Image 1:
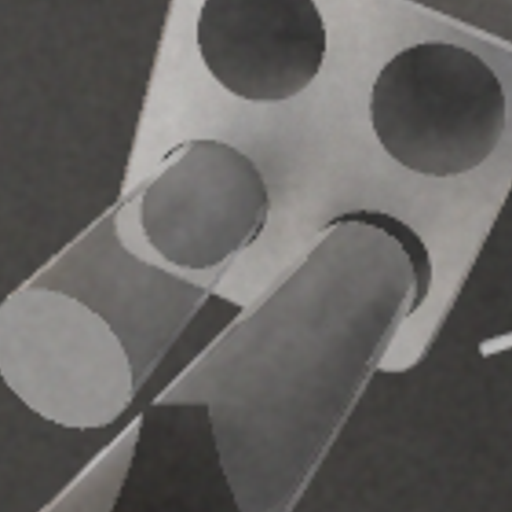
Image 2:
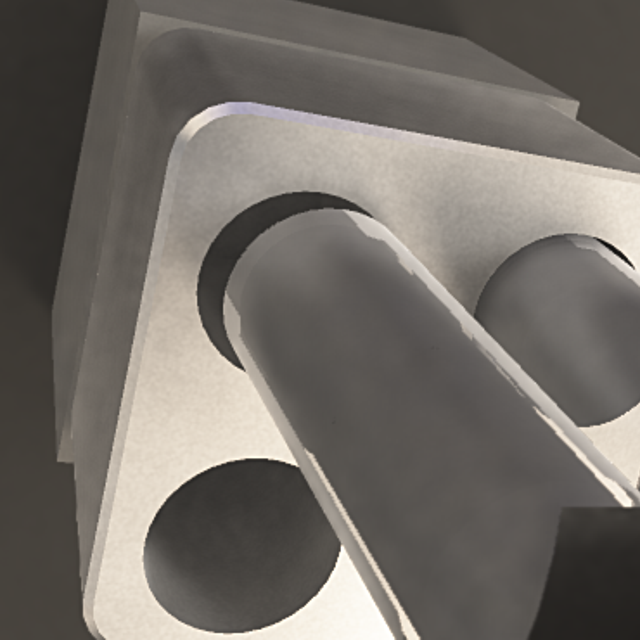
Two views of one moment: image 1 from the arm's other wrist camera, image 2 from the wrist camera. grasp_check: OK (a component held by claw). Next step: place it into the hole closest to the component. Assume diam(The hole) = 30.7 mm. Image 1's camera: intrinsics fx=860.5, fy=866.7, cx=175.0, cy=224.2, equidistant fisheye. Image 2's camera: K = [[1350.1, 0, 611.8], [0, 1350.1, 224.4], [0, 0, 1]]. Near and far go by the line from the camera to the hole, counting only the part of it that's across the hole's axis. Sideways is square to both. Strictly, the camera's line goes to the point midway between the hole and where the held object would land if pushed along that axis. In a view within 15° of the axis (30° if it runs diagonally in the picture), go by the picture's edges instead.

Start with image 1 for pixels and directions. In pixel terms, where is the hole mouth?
(369,269)
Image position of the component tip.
(358,277)
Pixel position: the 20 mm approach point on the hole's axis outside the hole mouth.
(352,309)
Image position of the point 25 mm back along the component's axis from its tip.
(326,321)
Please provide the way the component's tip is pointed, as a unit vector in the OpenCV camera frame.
[0.46, -0.32, 0.83]
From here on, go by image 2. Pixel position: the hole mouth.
(301,289)
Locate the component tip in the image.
(319,297)
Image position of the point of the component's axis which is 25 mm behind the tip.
(372,368)
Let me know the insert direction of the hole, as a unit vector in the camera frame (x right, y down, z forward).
[-0.38, -0.28, 0.88]
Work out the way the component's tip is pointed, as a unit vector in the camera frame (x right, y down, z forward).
[-0.46, -0.33, 0.82]
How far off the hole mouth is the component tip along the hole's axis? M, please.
0.0049 m
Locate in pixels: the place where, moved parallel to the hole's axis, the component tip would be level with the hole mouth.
(313,286)
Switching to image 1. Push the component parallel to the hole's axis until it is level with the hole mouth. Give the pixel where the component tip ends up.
(362,268)
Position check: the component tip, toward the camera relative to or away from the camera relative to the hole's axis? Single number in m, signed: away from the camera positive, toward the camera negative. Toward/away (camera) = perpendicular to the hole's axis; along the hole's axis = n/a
0.0006
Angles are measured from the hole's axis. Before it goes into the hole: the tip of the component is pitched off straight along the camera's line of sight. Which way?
Away from the lens
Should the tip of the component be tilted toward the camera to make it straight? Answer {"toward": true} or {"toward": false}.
{"toward": true}
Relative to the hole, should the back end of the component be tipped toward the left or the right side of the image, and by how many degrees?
Toward the right side, 6 degrees
